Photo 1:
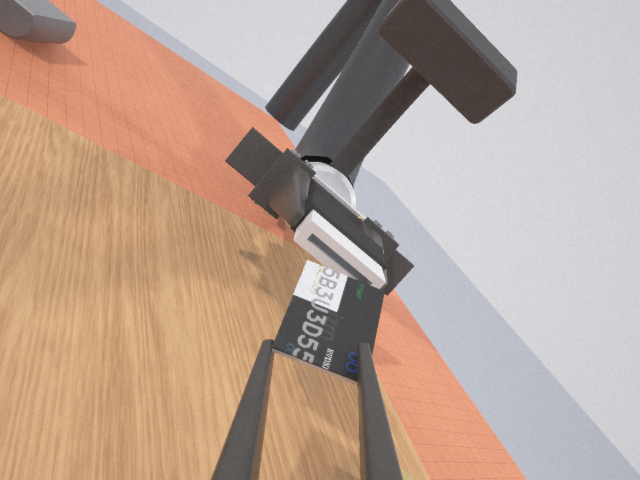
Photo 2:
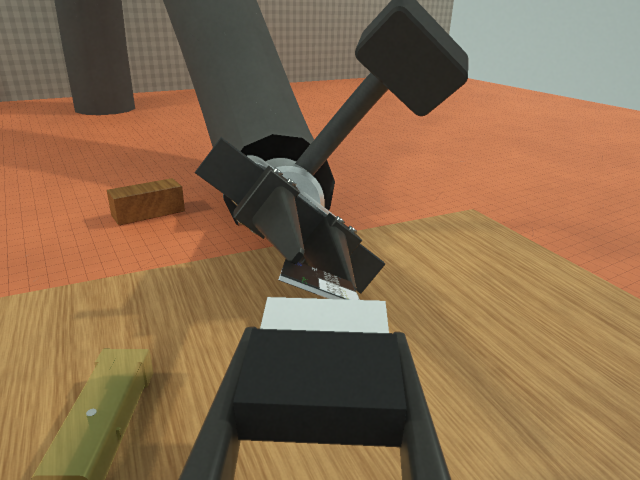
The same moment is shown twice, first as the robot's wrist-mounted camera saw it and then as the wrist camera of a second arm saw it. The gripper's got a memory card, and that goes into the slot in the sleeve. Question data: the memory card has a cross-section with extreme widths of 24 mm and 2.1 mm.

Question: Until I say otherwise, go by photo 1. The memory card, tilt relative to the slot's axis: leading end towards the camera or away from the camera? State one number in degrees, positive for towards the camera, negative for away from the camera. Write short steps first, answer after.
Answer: Leading end at (345, 277)
30 mm back along its center line: (320, 361)
If it were straight, that would be at (348, 325)
The difference has a component of 39.6 px away from the camera
At about 3.83 px/mm, that's 39.6 / 3.83 = 10.3 mm
Its tail end leans asin(10.3 / 30) = 20° that way, so its leading end points towards the camera
So: 20
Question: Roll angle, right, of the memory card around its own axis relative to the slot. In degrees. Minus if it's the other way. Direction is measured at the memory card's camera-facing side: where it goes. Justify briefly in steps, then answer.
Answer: Across its leading end, its midline runs from (306, 261) to (383, 293)
Matched to the slot, that would run from (312, 252) to (375, 301)
So it's rolled about 21° left
So: -21
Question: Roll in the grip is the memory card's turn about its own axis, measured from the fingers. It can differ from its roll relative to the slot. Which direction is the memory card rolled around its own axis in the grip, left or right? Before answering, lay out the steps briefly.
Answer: Across its leading end, its midline runs from (306, 261) to (383, 293)
Square in the fingers, that would run from (304, 270) to (386, 284)
So it's rolled about 17° right
So: Right
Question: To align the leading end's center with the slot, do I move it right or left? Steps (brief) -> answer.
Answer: Leading end at (345, 277), slot at (340, 261)
Gap along the axis ≈ 9.0 mm
Pushed straight in, it lands at (344, 266)
Its miss has a component of 3.7 px right
Scale that way ≈ 3.28 px/mm
Offset = 3.7 / 3.28 = 1.1 mm
So: Left
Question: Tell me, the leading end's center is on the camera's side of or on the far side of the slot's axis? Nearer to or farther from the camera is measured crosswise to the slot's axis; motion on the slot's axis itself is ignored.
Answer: Far side
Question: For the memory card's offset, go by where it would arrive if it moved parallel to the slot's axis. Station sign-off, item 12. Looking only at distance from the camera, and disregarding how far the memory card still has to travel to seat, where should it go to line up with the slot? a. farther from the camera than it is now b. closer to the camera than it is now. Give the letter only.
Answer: b
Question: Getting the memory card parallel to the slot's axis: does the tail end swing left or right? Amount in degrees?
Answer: 14° right
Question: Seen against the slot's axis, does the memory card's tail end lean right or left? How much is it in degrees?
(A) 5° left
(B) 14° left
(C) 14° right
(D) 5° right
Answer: B
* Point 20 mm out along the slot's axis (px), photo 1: (341, 286)
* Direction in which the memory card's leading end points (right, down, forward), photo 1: [0.24, -0.61, 0.76]
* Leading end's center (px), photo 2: (320, 291)
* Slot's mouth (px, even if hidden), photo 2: (326, 311)
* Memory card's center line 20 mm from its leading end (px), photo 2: (318, 278)
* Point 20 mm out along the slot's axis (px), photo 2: (328, 268)
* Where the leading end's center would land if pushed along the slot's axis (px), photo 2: (318, 312)
